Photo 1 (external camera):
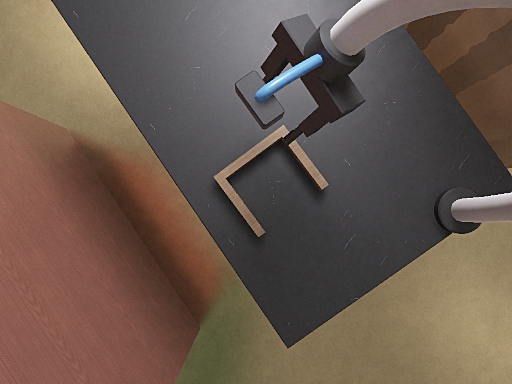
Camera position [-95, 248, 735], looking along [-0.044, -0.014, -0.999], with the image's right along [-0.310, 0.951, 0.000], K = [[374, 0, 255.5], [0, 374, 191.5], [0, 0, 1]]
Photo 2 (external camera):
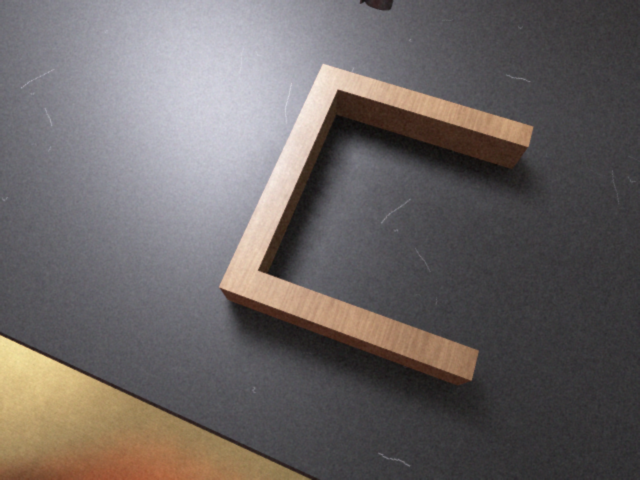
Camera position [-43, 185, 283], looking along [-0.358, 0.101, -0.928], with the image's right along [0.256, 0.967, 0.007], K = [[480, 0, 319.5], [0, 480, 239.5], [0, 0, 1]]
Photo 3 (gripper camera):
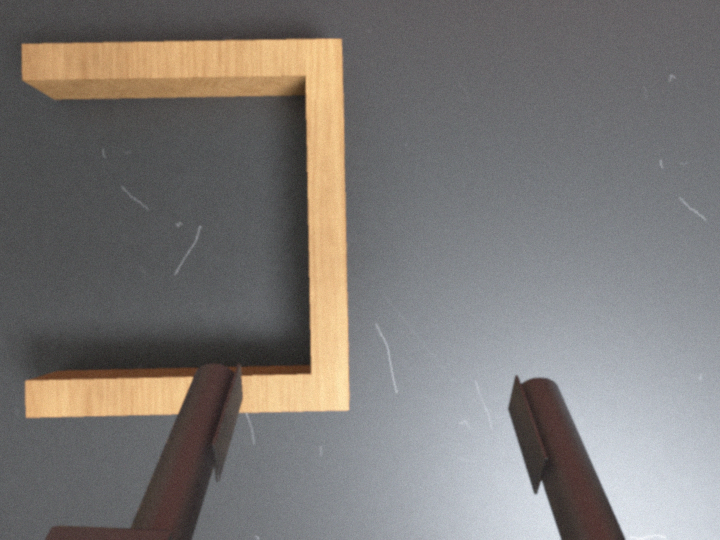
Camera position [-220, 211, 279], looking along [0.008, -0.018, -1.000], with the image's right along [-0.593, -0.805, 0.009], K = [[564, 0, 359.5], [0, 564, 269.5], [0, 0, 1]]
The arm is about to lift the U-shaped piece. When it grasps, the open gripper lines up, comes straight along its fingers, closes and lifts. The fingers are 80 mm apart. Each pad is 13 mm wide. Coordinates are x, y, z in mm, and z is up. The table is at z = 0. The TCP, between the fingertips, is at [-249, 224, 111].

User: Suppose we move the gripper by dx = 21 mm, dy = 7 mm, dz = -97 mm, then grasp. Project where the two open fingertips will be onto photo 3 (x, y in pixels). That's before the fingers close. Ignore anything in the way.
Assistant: [244, 316] and [414, 323]

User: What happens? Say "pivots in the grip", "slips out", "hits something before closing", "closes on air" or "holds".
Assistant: holds
